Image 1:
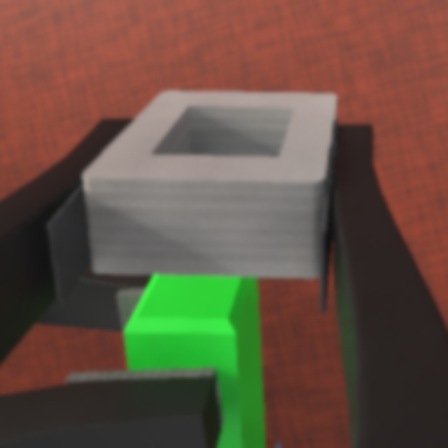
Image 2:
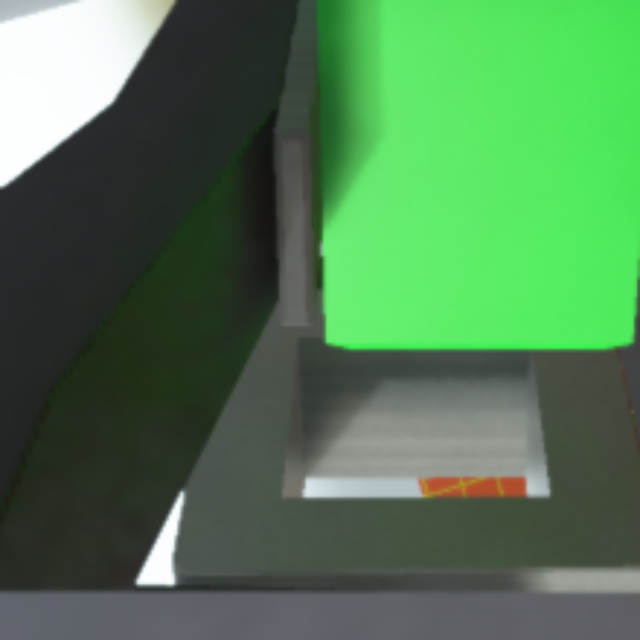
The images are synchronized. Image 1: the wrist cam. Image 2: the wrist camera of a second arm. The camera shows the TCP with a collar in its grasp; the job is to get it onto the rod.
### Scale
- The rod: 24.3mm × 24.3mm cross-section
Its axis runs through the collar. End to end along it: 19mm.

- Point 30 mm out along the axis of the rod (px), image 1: x=186, y=170
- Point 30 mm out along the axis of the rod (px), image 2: x=466, y=545

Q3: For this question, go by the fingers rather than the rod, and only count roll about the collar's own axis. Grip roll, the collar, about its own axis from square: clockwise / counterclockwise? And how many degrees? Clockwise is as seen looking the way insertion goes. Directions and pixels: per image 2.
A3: 0°
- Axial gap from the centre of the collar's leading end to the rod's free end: 22.8 mm
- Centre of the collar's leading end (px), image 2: x=414, y=410

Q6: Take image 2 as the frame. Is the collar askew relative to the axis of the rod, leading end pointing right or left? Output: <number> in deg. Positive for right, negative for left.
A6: -1
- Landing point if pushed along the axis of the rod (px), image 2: x=415, y=213
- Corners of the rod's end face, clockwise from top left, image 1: x=166, y=258, x=246, y=259, x=227, y=318, x=135, y=317
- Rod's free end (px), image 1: x=195, y=286
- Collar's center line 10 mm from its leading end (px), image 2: x=415, y=488

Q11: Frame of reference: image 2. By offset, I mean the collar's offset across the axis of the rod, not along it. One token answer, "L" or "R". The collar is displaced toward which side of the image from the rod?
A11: L

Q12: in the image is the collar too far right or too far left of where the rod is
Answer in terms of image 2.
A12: too far left
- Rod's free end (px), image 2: x=472, y=279
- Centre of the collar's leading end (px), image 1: x=232, y=211
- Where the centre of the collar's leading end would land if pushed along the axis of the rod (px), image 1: x=237, y=301

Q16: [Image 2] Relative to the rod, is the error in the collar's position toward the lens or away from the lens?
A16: Away from the lens

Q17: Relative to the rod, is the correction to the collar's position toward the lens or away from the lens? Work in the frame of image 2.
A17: Toward the lens
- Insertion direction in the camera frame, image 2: [0.00, -0.90, -0.43]
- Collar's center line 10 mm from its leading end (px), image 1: x=230, y=169
